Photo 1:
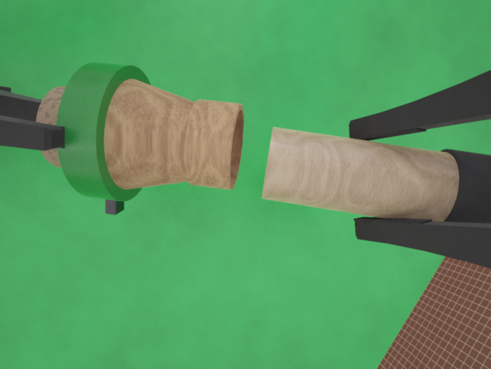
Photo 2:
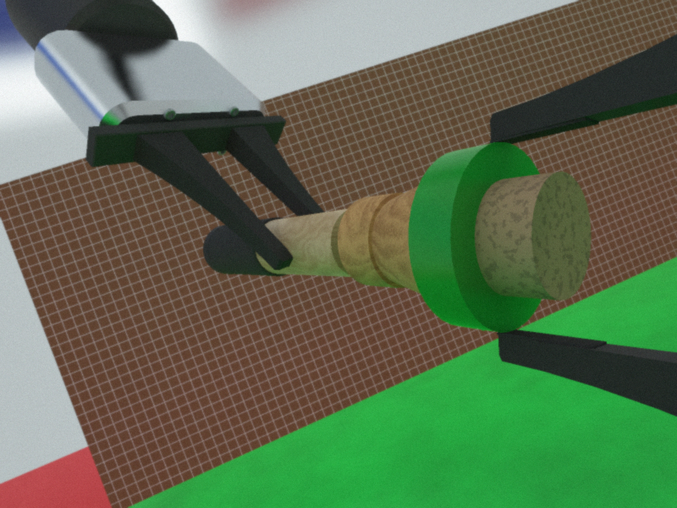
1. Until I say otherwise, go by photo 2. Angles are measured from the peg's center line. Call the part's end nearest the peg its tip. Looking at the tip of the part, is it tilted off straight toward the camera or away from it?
Toward

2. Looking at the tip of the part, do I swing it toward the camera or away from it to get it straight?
Away

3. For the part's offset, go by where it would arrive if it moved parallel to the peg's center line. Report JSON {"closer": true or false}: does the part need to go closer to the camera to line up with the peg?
{"closer": false}

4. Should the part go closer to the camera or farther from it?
Farther

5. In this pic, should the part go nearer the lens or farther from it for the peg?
Farther
